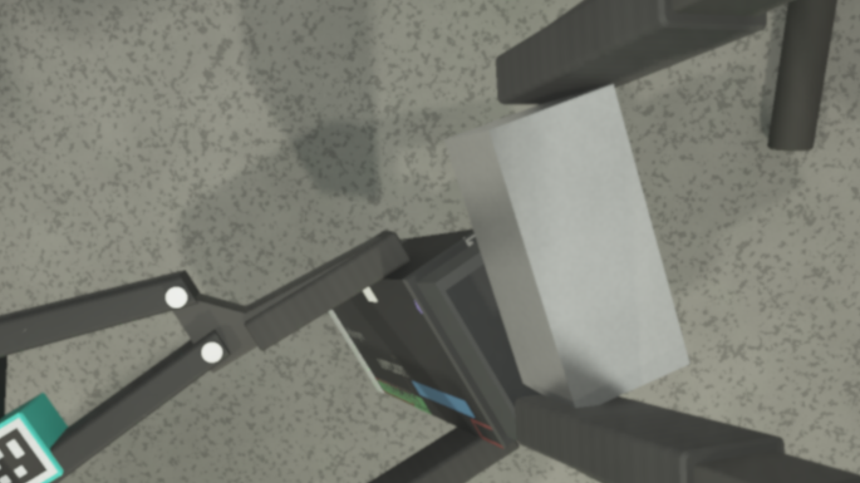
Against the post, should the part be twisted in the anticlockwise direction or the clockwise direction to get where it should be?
anticlockwise
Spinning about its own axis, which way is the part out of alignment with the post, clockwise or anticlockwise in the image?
It's out clockwise.
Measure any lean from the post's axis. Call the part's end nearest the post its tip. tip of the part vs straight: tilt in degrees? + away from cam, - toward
+3.4°
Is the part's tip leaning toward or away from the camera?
It's leaning away from the camera.
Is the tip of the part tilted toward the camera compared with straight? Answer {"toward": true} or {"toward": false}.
{"toward": false}
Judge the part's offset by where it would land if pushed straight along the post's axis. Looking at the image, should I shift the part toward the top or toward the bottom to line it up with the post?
Shift it toward the bottom of the image.
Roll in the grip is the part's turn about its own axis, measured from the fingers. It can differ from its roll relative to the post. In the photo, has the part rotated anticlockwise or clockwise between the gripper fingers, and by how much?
It has rotated 17.5° anticlockwise between the fingers.
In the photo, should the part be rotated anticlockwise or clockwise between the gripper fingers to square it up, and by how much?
It should be rotated 17.5° clockwise between the fingers.
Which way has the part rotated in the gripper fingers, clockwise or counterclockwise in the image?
Counterclockwise
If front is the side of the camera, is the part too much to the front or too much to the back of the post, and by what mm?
Too much to the front, 11.4 mm.
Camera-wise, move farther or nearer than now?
Farther
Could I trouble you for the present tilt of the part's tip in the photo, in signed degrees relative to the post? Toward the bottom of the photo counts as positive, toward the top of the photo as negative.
-6.4°
